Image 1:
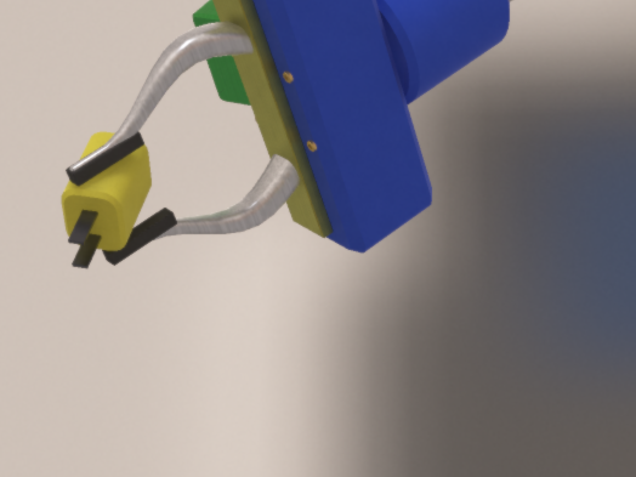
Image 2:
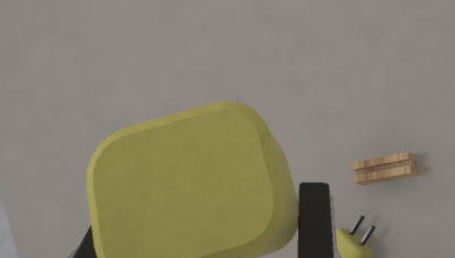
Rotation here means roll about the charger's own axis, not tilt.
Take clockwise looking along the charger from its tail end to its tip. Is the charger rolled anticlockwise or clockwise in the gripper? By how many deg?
16.8 degrees anticlockwise

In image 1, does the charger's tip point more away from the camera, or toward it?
Toward
